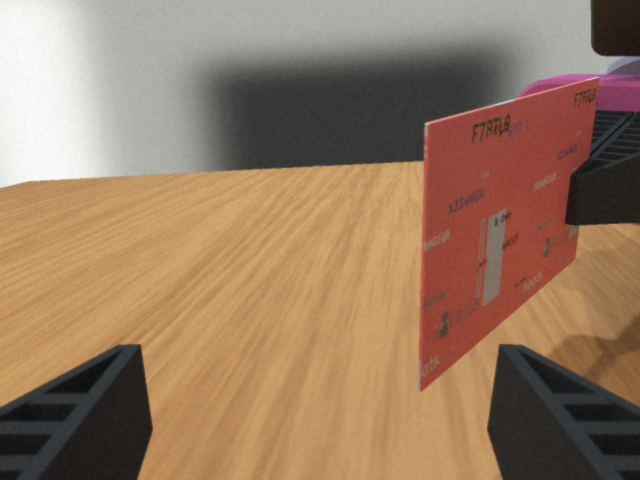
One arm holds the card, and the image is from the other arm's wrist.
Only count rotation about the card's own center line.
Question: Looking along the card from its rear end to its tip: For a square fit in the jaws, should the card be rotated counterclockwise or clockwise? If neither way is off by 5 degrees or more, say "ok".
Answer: ok
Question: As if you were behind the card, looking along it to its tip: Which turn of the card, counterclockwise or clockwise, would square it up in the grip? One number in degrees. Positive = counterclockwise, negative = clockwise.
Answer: 0
